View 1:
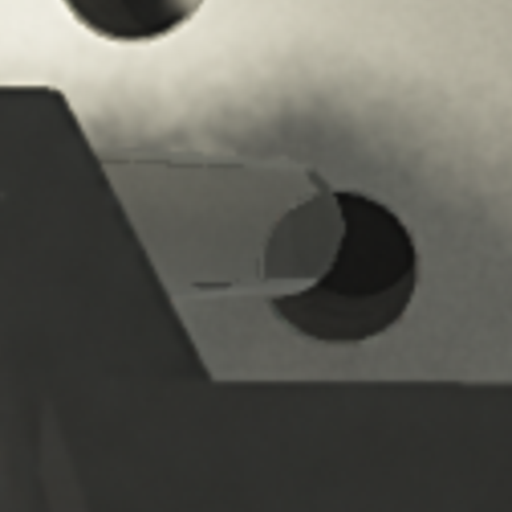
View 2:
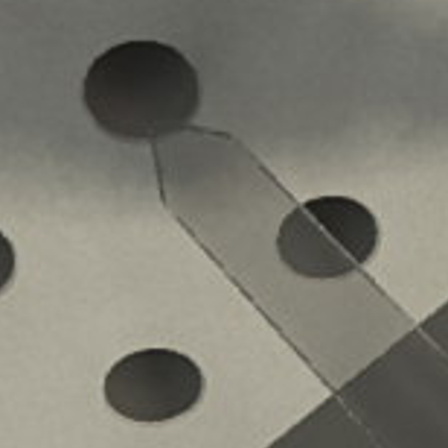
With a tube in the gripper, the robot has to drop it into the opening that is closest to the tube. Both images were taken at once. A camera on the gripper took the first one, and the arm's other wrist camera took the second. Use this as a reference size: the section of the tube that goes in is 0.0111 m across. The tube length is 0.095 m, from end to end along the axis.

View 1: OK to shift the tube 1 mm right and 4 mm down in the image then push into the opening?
Not yet. Tilt the tube's tail end 21° right and 4° down in the image, pivoting on its tip. Then make that move, and push it straight in.

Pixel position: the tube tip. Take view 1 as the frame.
[327, 227]

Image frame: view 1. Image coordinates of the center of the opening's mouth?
[340, 268]

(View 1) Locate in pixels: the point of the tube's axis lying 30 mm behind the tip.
[164, 225]

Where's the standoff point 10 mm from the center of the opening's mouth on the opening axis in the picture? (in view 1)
[335, 278]

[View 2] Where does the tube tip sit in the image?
[159, 128]

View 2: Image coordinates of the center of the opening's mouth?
[142, 93]

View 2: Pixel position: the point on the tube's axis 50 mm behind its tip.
[404, 391]

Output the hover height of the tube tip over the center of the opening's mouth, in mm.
2 mm

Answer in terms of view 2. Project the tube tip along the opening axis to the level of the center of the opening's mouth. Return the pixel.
[157, 118]

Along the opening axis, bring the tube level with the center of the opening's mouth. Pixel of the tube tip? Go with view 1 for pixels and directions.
[328, 225]

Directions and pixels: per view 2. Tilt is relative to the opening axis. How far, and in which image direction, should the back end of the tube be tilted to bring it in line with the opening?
21° to the left
